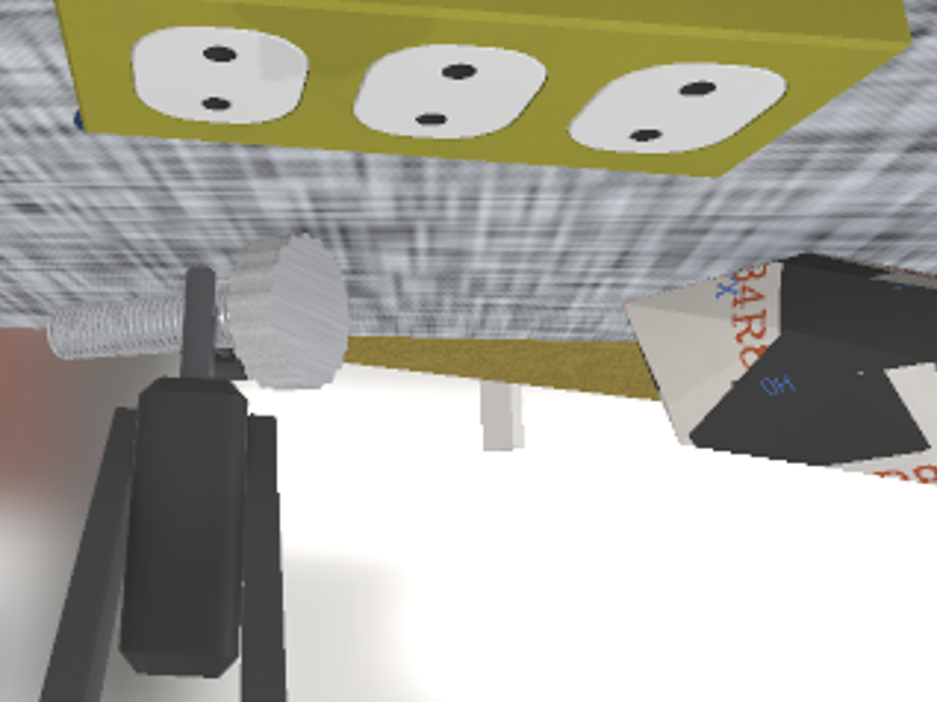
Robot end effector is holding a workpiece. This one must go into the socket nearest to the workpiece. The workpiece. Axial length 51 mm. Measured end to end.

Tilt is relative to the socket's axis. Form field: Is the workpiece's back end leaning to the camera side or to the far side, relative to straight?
The back end leans 2° to the camera side.
